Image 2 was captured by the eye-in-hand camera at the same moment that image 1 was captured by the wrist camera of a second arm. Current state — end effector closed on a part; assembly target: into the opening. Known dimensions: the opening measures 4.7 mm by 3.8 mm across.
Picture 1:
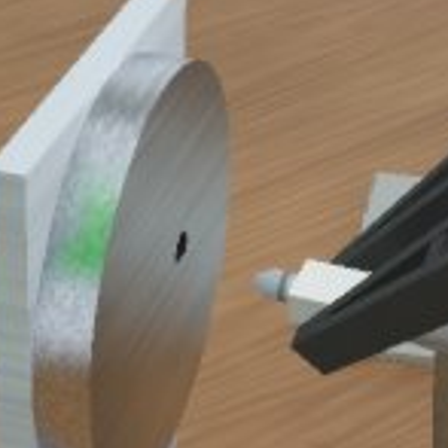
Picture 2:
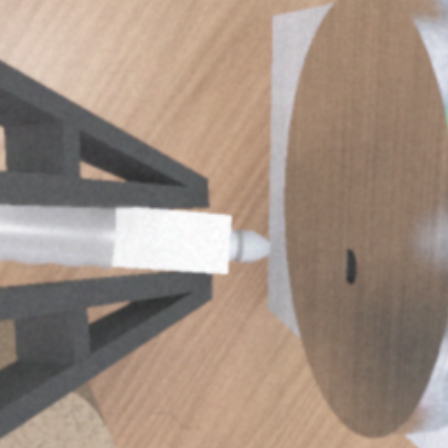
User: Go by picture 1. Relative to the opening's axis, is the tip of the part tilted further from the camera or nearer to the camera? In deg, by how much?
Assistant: 6 degrees further

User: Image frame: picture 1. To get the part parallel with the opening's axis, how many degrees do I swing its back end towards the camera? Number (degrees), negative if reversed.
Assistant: -6

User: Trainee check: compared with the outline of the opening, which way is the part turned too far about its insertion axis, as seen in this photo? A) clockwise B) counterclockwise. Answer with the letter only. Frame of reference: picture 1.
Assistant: B

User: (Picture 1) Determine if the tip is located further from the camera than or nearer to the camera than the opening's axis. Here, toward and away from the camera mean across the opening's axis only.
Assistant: Nearer
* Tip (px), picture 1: (255, 280)
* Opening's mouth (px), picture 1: (181, 248)
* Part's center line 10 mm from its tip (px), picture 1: (326, 296)
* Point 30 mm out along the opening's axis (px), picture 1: (399, 289)
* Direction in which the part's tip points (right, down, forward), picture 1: [-0.88, -0.19, 0.44]
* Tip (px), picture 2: (268, 248)
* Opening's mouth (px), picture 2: (350, 266)
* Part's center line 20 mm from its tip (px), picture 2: (114, 236)
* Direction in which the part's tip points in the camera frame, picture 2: [0.93, 0.05, 0.38]
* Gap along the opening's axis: 11.4 mm
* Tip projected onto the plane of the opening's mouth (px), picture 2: (348, 245)
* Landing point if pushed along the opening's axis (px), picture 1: (174, 265)
